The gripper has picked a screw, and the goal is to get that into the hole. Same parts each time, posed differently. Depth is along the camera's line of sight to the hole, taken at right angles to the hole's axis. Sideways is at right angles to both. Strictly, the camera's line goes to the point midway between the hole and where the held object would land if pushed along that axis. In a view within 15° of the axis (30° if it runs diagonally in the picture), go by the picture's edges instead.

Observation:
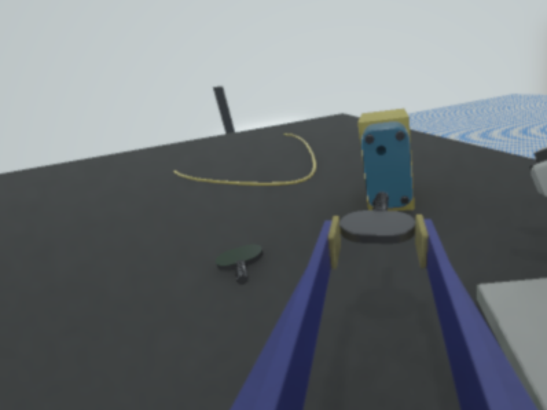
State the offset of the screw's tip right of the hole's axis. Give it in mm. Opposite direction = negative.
0
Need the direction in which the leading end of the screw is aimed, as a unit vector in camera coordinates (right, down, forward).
[0.14, -0.40, 0.90]

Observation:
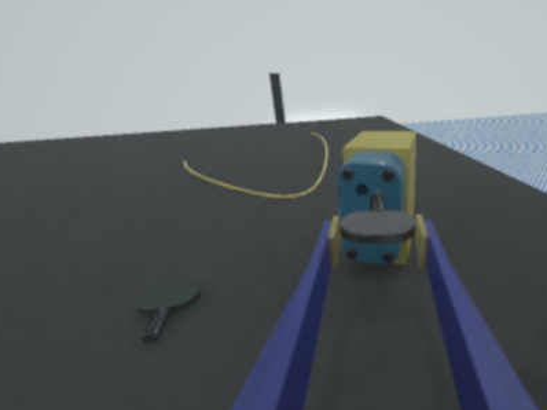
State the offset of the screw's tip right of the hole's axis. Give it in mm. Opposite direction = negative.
7
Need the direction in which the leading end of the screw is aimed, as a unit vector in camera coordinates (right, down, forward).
[0.06, -0.40, 0.91]

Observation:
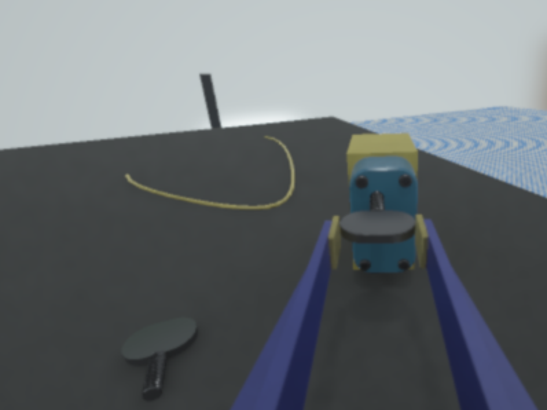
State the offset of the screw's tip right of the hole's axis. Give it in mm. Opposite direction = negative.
0
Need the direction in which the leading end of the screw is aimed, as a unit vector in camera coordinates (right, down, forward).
[0.06, -0.40, 0.91]

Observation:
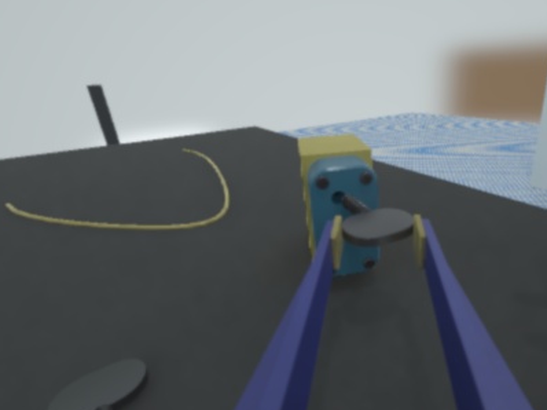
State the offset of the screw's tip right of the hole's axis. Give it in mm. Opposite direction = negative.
3
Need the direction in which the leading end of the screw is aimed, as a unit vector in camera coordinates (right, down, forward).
[-0.44, -0.36, 0.83]

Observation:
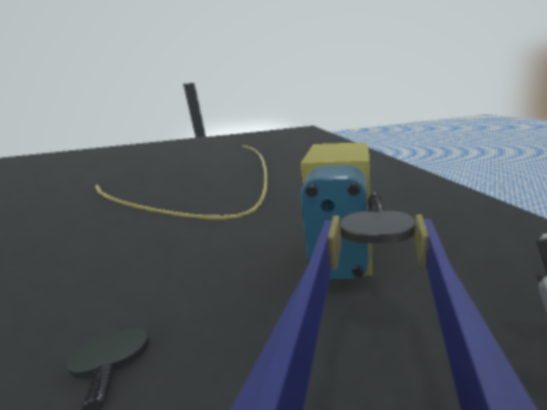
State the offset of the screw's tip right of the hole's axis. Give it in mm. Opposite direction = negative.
20
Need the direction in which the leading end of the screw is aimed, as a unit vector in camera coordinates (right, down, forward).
[0.02, -0.38, 0.93]

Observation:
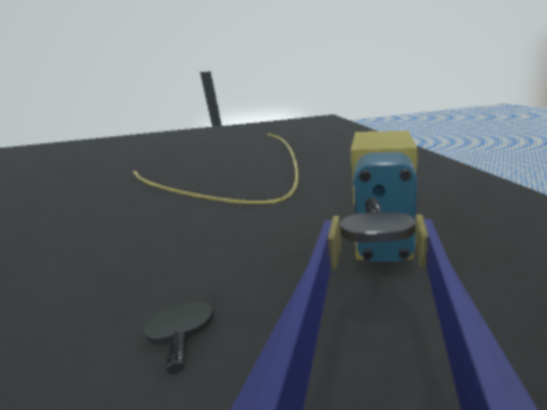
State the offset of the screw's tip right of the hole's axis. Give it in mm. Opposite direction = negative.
-3
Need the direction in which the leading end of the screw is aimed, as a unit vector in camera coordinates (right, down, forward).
[-0.03, -0.32, 0.95]

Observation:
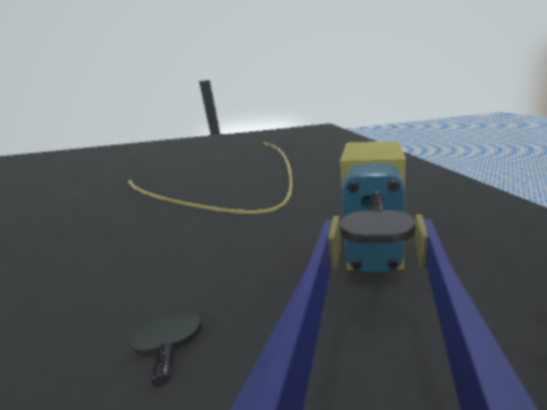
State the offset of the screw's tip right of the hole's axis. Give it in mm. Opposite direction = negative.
4
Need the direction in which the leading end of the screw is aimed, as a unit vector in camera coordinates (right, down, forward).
[0.06, -0.40, 0.91]

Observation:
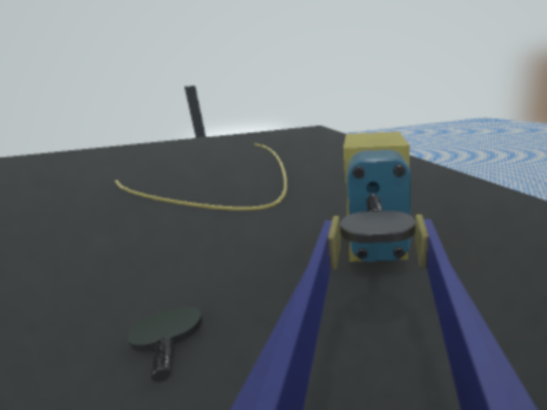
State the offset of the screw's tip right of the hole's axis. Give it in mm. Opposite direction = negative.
-1
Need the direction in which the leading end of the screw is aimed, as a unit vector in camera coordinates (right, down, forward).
[-0.01, -0.37, 0.93]
